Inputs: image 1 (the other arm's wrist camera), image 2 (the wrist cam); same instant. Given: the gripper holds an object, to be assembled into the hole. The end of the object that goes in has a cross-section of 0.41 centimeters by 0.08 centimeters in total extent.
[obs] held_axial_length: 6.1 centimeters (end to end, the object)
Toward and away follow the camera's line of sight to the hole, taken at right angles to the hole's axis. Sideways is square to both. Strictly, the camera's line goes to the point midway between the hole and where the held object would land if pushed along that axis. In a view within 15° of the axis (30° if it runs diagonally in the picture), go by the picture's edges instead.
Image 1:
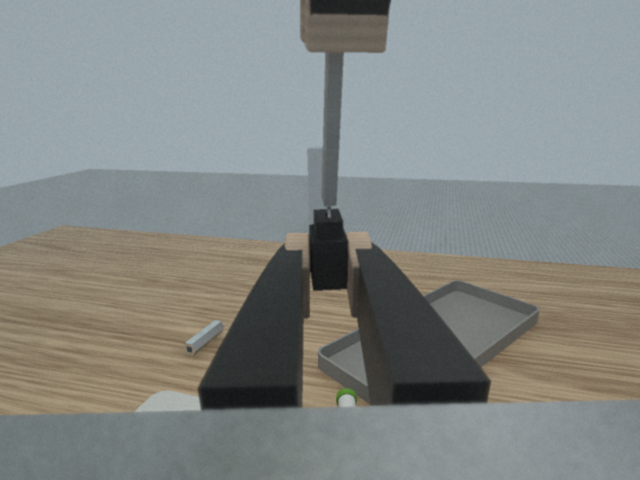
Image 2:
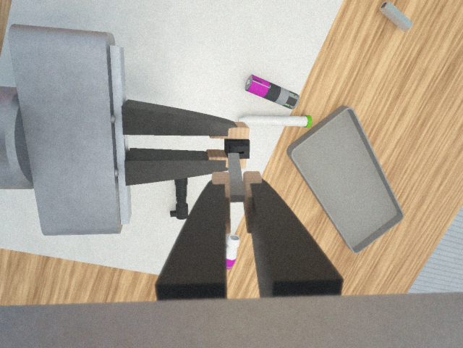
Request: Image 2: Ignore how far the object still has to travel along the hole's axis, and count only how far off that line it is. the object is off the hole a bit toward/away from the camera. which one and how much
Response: toward, 3.0 mm

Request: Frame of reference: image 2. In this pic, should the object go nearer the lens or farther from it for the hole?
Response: Farther

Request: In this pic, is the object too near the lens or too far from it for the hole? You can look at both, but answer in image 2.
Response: Too near

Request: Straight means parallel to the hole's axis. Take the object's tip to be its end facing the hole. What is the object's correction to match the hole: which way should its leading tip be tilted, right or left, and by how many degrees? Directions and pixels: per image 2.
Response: Left, 7.1 degrees

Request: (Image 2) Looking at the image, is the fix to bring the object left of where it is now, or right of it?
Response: The fix is to bring it right.
